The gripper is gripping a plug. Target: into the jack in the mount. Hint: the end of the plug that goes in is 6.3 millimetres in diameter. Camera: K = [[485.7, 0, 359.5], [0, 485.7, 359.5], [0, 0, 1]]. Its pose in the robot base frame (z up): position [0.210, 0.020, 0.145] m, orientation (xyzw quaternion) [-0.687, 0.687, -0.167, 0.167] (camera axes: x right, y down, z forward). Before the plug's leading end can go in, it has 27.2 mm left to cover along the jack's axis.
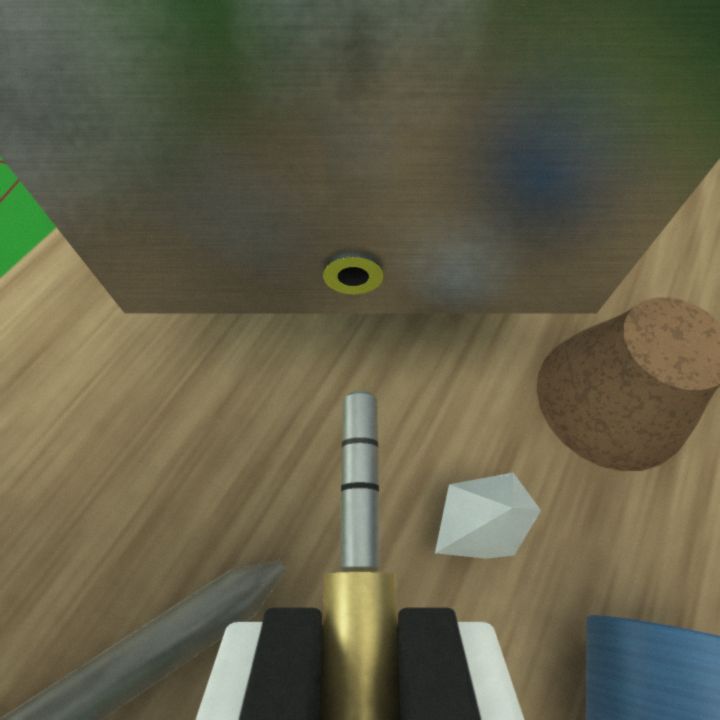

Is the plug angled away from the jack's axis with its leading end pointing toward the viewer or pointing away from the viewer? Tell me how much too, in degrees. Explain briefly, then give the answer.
If it were straight, the plug would be seen about 67° from end-on
It's seen about 67° from end-on
Its rear end leans 67 - 67 = 0°
Answer: 0°

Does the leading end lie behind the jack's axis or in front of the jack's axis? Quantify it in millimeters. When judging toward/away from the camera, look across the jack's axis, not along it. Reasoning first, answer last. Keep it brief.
Leading end at [359, 395], jack at [353, 276]
Gap along the axis ≈ 27.2 mm
Pushed straight in, it lands at [359, 275]
Its miss has a component of 1.1 px toward the viewer
Scale that way ≈ 2.94 px/mm
Offset = 1.1 / 2.94 = 0.4 mm
Answer: 0.4 mm in front

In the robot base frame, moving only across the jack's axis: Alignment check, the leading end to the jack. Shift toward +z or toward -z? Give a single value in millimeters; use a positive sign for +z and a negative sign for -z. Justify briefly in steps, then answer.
Move to the right ≈ -1.4 mm, along [0.00, -1.00, -0.01]
Move away from the viewer ≈ 0.4 mm, along [0.00, 0.01, -1.00]
z: -1.4 × -0.01 + 0.4 × -1.0 = -0.4 mm
Answer: -0.4

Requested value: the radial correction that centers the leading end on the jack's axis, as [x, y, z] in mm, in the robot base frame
[0.0, 1.4, -0.4]

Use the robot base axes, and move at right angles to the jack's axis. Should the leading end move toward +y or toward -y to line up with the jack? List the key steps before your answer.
Move to the right ≈ -1.4 mm, along [0.00, -1.00, -0.01]
Move away from the viewer ≈ 0.4 mm, along [0.00, 0.01, -1.00]
y: -1.4 × -1.0 + 0.4 × 0.01 = 1.4 mm
Answer: +y

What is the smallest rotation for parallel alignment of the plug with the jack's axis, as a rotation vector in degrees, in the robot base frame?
[0, 0, 0]

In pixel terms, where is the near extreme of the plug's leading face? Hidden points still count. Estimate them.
[360, 390]

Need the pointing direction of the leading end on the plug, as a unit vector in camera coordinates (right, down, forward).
[0.00, -0.89, 0.46]

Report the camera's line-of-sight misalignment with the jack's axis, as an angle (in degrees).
53

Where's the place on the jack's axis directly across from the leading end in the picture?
[352, 396]

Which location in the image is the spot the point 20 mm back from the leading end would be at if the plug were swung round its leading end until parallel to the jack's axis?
[359, 508]

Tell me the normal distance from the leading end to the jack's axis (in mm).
1.5
